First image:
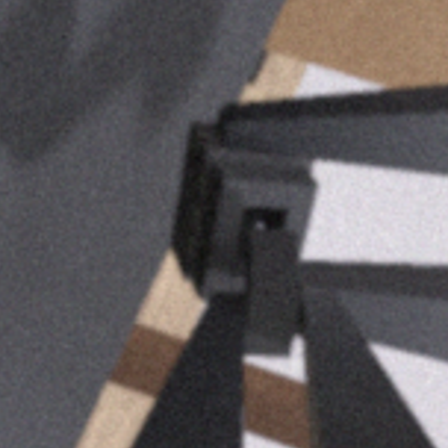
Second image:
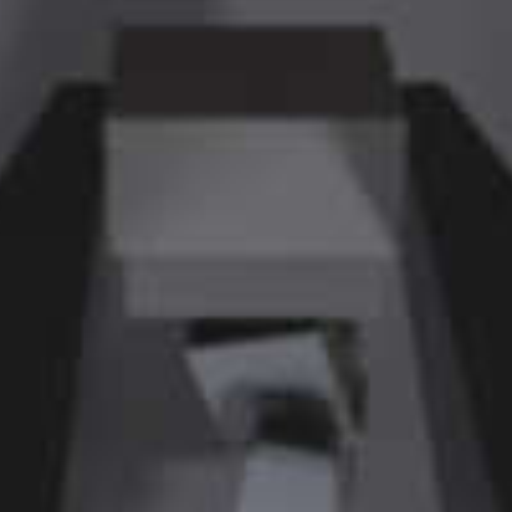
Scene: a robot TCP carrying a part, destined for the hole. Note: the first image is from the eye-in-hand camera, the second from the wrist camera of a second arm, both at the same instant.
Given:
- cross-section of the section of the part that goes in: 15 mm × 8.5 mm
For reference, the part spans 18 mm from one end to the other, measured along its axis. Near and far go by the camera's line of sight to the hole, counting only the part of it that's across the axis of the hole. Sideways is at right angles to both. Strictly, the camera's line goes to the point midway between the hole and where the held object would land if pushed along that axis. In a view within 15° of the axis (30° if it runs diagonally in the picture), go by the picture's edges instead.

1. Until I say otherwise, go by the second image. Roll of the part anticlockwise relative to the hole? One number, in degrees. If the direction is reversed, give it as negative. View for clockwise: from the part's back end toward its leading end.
+8.4
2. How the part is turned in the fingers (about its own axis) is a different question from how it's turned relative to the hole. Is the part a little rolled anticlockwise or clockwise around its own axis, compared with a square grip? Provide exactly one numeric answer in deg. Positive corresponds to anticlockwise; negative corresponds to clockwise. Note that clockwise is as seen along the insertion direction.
-4.7
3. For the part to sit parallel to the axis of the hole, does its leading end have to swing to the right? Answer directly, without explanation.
yes
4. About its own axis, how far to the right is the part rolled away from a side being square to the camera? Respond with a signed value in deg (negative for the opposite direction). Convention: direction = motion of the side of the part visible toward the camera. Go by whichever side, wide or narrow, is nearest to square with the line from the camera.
-20.7
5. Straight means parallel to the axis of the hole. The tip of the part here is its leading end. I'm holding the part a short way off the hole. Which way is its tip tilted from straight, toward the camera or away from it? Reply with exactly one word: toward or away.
toward
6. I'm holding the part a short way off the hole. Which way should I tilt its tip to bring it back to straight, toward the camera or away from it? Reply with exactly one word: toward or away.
away
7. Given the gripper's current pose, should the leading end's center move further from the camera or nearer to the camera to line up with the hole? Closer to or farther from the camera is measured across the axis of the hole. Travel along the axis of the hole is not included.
further
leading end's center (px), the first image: [269, 256]
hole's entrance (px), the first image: [259, 242]
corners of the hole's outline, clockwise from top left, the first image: [244, 205], [289, 208], [272, 278], [229, 276]
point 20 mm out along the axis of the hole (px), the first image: [288, 297]
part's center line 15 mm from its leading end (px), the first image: [271, 316]
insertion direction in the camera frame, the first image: [-0.26, -0.57, 0.78]
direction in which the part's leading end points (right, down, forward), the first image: [-0.01, -0.78, 0.63]
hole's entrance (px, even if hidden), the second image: [250, 270]
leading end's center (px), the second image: [253, 312]
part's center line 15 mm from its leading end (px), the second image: [290, 403]
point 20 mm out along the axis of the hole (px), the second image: [248, 422]
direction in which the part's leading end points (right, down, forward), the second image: [-0.30, -0.75, -0.60]
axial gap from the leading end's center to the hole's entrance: 0.47 cm
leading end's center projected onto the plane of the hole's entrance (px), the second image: [254, 275]
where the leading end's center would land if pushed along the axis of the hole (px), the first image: [263, 244]
